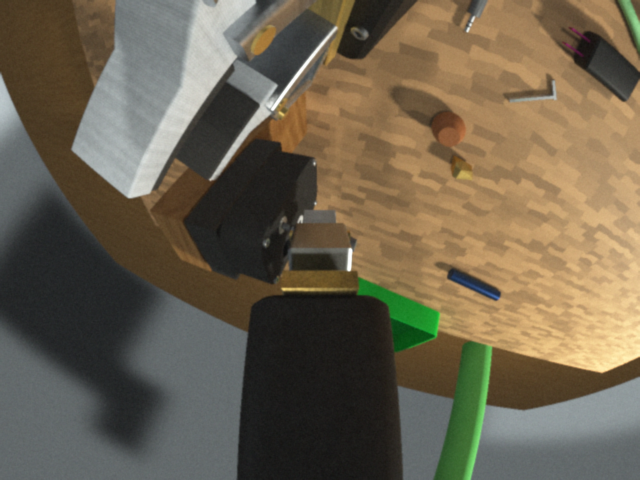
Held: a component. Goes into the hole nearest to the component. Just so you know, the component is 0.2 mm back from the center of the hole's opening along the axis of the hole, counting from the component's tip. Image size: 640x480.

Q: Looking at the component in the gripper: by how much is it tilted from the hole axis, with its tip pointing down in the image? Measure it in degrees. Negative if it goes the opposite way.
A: 0

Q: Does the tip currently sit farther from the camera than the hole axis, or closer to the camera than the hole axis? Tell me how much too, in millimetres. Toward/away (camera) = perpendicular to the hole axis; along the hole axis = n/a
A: farther, 0.2 mm

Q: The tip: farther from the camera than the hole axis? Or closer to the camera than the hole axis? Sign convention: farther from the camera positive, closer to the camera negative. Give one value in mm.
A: 0.2
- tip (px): (283, 226)
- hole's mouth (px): (282, 225)
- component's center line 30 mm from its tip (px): (340, 241)
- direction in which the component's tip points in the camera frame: [-0.94, -0.26, 0.21]
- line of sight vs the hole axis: 70 degrees
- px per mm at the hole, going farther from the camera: 0.7
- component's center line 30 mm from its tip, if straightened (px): (340, 241)
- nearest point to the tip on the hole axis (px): (283, 225)
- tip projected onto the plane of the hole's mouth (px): (282, 225)
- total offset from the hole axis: 0.5 mm
